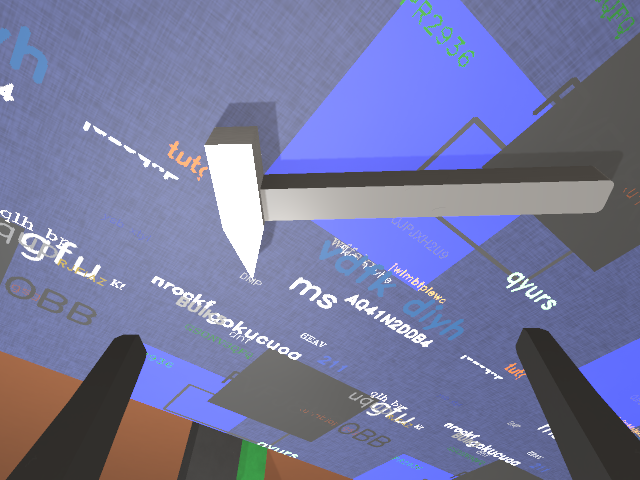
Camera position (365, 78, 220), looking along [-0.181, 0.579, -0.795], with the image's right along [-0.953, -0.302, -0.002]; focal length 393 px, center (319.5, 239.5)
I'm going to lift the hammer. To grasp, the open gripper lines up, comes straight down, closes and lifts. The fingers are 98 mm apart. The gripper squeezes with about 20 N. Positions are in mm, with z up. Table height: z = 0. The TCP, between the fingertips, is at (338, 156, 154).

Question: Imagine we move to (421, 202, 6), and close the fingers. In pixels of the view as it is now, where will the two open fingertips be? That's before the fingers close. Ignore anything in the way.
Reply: (84, 158) and (249, 154)

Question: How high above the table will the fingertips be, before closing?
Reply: 6 mm

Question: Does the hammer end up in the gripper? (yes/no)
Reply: no

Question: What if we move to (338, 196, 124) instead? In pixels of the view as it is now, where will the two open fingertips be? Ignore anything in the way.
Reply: (167, 340) and (423, 336)

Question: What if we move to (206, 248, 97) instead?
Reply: (410, 403) and (583, 400)

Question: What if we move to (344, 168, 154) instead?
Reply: (120, 365) and (475, 360)

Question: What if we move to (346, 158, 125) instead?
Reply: (149, 265) and (455, 259)

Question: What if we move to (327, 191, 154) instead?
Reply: (175, 415) and (485, 411)
